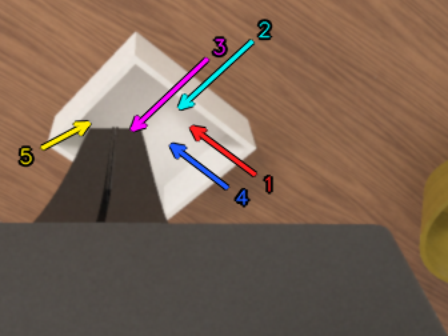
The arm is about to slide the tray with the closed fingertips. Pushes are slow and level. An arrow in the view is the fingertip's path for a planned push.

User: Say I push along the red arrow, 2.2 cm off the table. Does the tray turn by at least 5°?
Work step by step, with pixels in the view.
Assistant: The push goes from (254, 174) to (192, 128).
In the view, it goes mostly left.
The center of mass is at (151, 127). Projected to the push's height, it's at (151, 136).
The push's line passes above the center of mass.
Pushing left, above the center of mass, turns it counterclockwise.
Answer: Yes.
